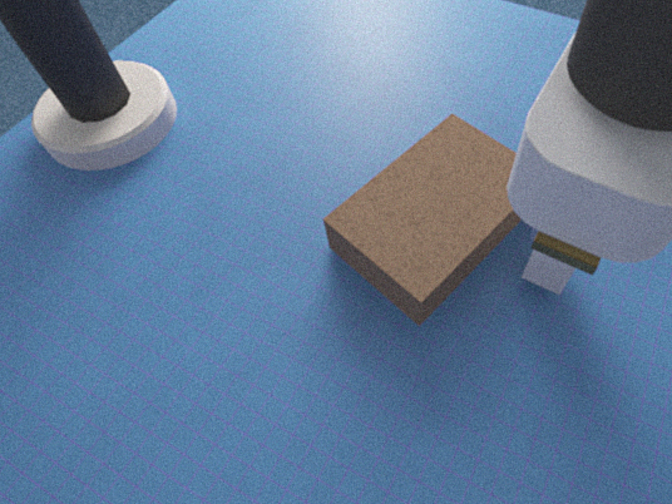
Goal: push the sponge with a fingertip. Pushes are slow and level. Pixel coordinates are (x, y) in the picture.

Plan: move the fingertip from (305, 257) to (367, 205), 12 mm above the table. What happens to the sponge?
It slides, and turns clockwise by about 20° (seen from above).
